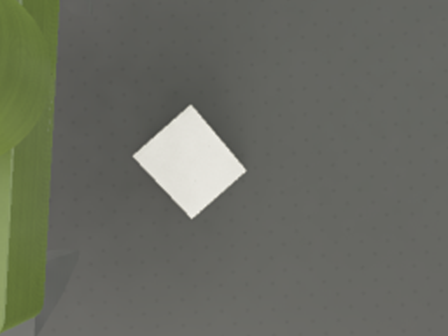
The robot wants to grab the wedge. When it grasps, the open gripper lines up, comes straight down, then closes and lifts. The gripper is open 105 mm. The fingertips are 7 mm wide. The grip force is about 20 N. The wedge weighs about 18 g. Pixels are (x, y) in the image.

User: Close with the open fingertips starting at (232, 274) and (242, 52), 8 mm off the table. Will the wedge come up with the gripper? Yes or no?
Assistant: No
